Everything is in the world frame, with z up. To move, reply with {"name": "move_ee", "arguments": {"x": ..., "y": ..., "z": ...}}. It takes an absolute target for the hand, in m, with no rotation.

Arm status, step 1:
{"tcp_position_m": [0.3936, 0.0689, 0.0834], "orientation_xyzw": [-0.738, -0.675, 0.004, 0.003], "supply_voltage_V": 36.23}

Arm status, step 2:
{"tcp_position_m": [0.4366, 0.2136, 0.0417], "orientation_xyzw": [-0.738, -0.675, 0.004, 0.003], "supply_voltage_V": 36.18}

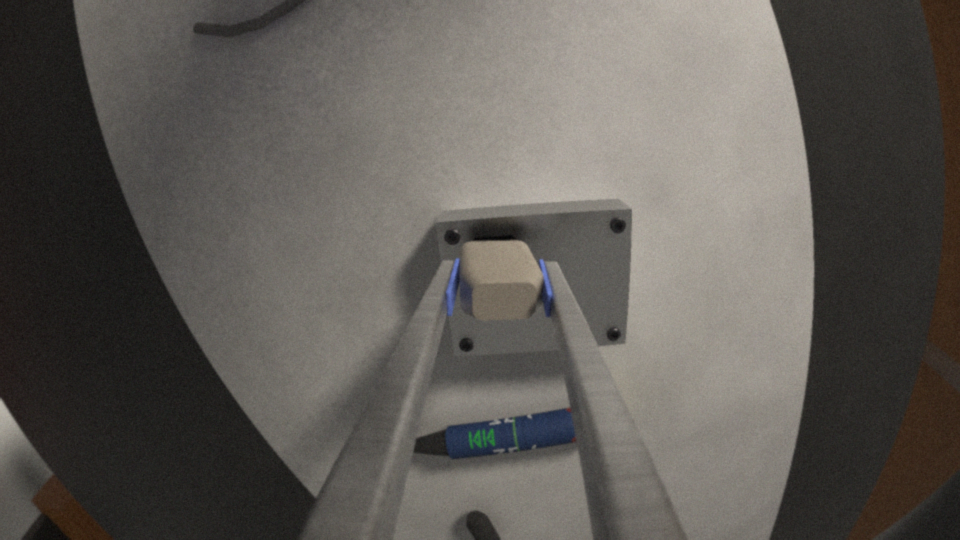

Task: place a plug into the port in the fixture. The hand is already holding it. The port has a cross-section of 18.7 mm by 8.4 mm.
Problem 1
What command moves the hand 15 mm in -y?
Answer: {"name": "move_ee", "arguments": {"x": 0.4366, "y": 0.1986, "z": 0.0417}}
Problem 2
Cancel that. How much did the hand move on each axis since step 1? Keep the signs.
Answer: [0.0430, 0.1447, -0.0417]
